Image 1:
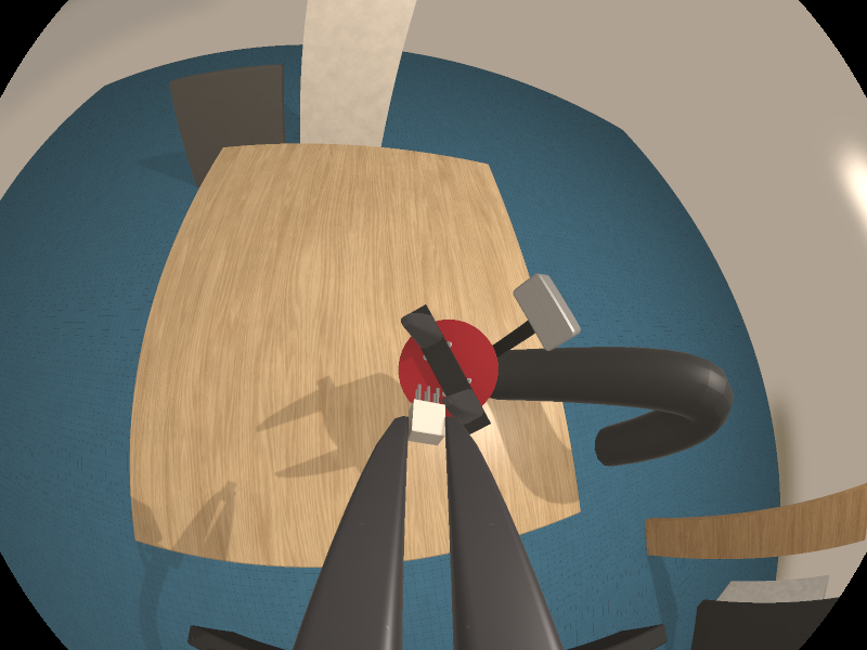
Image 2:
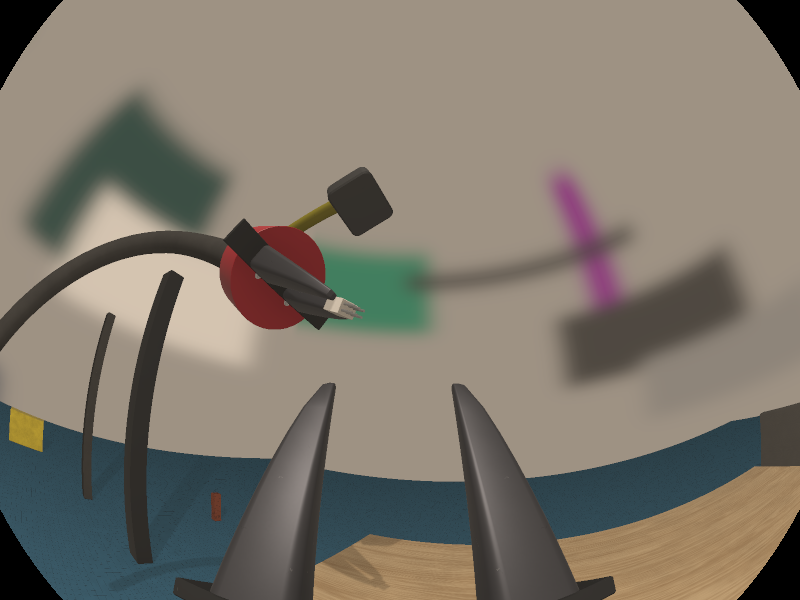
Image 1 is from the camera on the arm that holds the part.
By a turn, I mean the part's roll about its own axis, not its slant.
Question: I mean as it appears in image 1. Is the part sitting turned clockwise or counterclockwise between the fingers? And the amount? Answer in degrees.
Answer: 15.6° clockwise

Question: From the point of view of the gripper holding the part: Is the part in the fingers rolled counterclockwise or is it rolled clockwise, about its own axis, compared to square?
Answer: Clockwise

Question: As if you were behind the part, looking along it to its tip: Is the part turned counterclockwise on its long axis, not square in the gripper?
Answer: No
